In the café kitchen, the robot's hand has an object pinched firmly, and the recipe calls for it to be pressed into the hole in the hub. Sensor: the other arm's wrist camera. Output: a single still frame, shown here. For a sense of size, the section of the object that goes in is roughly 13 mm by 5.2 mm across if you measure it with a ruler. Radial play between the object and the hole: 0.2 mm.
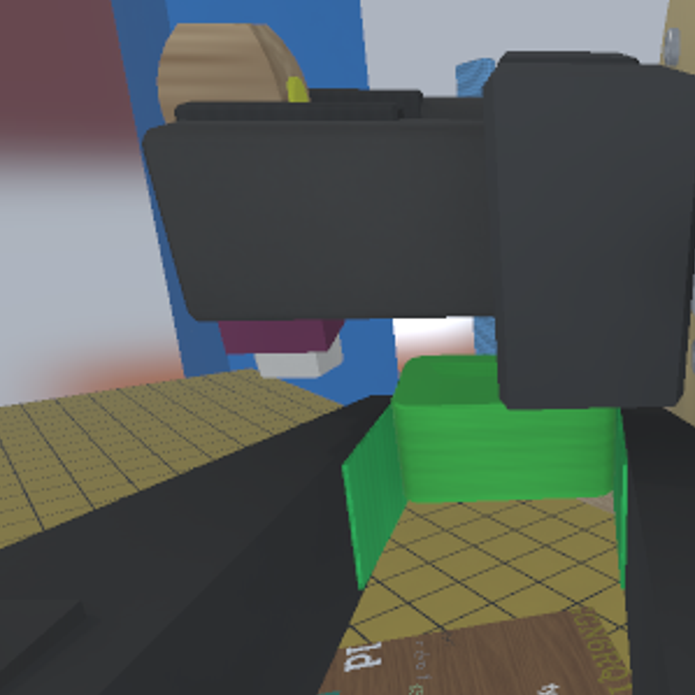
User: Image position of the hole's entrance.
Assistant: (472, 369)
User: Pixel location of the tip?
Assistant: (295, 370)
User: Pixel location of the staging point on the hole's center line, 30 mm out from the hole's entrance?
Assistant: (457, 163)
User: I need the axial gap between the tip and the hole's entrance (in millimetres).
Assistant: 0.8 mm
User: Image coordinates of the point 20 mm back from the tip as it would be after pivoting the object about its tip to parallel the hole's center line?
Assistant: (268, 235)
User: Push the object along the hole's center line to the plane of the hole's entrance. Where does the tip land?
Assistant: (296, 375)
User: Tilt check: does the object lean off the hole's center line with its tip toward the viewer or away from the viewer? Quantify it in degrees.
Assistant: away, 1°
